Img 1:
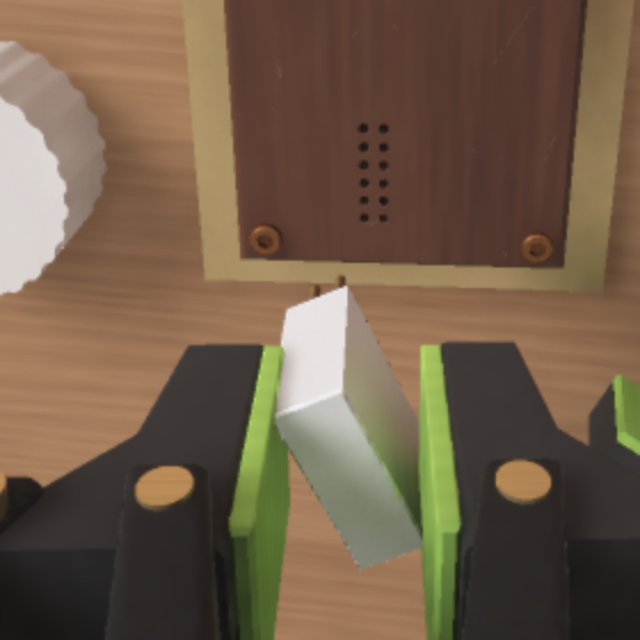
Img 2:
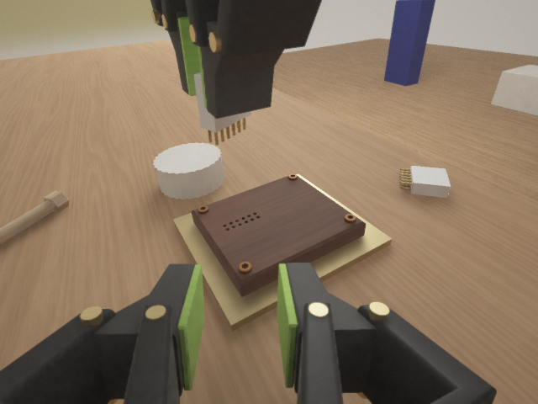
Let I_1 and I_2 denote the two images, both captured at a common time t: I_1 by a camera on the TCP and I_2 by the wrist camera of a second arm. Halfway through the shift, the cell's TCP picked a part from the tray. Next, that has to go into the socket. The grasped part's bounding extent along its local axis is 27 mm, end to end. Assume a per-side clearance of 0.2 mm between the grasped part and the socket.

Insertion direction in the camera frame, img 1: [0.04, -0.37, 0.93]
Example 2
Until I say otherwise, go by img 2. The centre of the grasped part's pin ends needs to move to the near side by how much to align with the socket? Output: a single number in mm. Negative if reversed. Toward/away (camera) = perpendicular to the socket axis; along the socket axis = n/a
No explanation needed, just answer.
-1.8
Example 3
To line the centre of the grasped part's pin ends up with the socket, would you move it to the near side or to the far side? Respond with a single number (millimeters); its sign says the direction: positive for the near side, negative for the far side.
-1.8
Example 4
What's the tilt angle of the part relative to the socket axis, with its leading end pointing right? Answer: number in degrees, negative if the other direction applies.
-3
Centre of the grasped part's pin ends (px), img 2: (228, 135)
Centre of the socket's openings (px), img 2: (241, 221)
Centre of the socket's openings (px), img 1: (374, 175)
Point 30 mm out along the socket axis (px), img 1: (358, 259)
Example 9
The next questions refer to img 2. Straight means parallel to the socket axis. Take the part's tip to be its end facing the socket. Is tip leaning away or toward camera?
away
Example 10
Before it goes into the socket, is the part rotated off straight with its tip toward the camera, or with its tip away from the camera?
It's rotated with its tip away from the camera.
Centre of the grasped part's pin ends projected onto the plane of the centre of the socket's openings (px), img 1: (381, 183)
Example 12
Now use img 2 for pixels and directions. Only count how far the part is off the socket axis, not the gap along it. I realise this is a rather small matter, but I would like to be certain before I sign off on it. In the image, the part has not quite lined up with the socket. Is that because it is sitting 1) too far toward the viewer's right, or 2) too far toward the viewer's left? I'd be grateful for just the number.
2
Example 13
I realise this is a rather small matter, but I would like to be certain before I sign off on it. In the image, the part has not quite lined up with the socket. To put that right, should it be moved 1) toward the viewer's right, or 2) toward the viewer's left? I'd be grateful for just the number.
1
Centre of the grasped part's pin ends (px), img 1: (356, 338)
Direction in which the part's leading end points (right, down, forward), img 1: [-0.04, -0.35, 0.94]
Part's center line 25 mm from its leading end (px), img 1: (352, 473)
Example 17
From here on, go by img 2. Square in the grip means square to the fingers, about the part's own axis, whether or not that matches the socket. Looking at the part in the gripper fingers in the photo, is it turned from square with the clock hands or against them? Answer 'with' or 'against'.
against
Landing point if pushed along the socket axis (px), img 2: (239, 223)
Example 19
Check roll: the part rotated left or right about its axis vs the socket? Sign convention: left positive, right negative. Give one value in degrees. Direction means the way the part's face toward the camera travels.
-24
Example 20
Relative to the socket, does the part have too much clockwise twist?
No.
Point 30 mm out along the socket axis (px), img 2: (235, 169)
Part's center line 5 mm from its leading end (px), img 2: (227, 124)
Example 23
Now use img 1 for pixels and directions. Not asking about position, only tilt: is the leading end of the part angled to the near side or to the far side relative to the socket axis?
Far side
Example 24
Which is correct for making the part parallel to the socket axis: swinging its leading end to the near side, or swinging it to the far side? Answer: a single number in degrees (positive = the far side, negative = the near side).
-2
